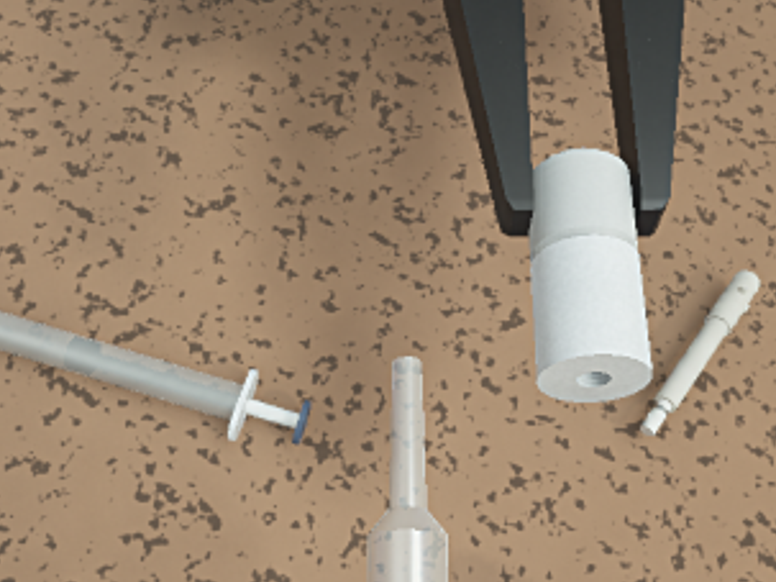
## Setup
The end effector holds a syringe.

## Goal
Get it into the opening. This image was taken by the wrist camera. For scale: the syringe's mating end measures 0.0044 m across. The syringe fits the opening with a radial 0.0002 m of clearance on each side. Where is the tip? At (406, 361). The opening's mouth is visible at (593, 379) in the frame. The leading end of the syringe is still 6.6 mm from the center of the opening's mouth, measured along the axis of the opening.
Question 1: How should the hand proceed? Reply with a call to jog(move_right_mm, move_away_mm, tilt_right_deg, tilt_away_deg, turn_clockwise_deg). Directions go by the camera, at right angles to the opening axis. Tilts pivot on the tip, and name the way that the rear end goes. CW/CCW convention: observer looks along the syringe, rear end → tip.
jog(24.2, 21.4, 0, -9, 0)

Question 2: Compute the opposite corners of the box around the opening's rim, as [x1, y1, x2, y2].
[576, 372, 611, 386]

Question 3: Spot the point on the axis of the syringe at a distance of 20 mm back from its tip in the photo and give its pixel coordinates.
(407, 525)

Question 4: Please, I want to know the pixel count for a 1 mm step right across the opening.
7.2

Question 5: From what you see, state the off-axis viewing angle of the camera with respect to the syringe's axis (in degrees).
73°

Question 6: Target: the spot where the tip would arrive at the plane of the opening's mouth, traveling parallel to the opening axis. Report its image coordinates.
(407, 314)
